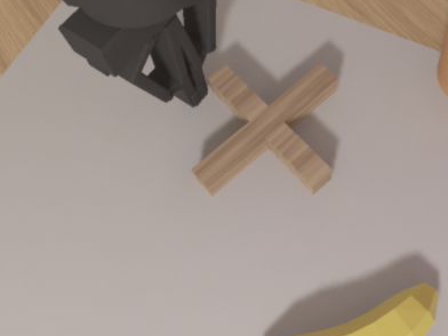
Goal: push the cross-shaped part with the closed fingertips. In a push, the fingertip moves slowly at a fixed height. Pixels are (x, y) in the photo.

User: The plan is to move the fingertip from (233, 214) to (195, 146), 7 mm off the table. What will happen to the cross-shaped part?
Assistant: It slides, and turns clockwise by about 35° (seen from above).

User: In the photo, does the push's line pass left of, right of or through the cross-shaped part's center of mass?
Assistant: Left of it

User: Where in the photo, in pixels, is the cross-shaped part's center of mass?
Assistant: (268, 127)
